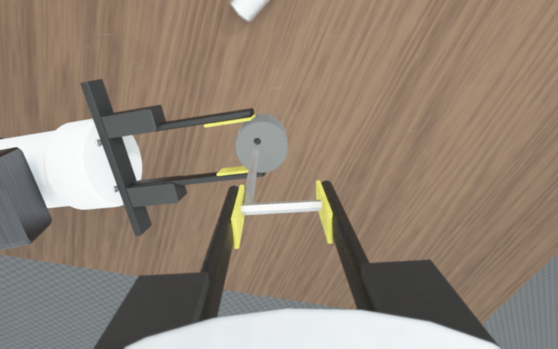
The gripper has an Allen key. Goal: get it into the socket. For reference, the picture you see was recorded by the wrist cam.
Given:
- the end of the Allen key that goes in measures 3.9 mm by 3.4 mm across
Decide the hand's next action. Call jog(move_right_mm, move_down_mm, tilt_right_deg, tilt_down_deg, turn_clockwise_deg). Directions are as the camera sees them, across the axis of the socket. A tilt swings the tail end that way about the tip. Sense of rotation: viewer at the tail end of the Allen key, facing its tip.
jog(0.2, 0.4, 0, 0, -8)
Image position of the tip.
[255, 151]
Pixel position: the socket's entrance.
[257, 141]
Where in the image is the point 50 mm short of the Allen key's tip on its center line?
[250, 184]
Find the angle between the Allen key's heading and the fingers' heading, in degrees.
2.1°
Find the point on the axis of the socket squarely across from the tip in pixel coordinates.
[255, 152]
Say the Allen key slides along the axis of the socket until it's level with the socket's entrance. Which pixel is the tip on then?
[256, 140]
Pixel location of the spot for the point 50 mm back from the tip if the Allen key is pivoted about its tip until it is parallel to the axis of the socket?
[250, 184]
